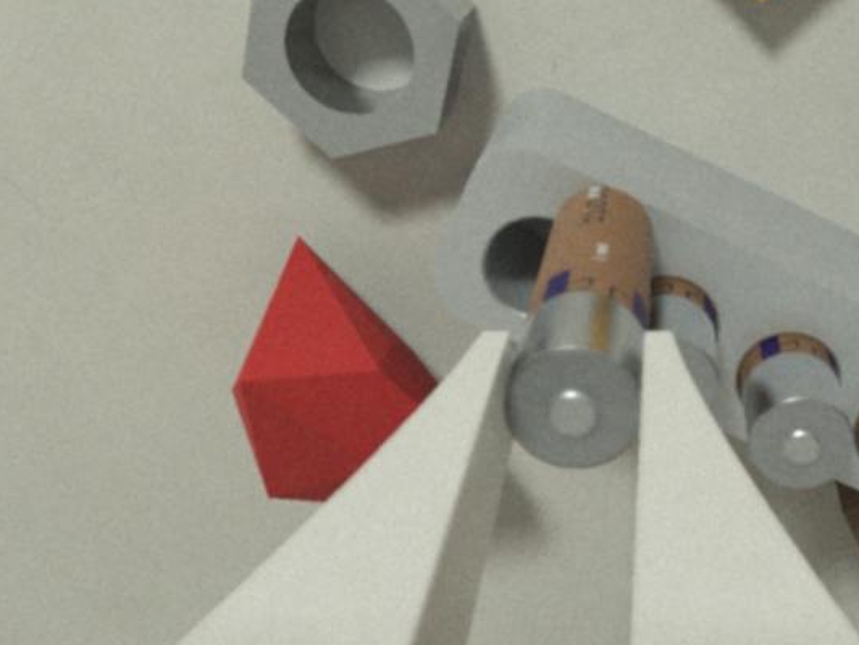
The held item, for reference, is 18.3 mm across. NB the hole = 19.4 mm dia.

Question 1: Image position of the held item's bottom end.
(602, 234)
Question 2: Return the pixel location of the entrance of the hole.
(537, 268)
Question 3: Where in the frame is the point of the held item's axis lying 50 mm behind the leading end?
(582, 358)
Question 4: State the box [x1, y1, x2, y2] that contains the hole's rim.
[484, 218, 589, 316]
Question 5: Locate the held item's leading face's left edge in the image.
(553, 223)
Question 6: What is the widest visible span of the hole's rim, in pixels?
106 px
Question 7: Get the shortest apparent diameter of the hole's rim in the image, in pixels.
97 px
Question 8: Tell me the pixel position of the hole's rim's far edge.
(527, 315)
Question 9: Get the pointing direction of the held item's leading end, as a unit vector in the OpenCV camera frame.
[0.01, -0.44, 0.90]
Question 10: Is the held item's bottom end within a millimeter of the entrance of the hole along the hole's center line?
Yes
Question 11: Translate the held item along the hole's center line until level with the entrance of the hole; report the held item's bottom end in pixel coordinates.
(603, 234)
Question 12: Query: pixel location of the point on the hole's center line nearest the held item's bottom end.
(537, 269)
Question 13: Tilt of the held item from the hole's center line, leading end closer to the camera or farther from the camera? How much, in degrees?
0°
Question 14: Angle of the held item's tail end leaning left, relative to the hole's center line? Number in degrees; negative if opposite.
0
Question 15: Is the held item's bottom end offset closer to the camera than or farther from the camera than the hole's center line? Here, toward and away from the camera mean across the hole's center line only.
Closer
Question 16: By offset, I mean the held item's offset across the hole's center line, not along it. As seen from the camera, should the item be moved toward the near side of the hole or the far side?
far
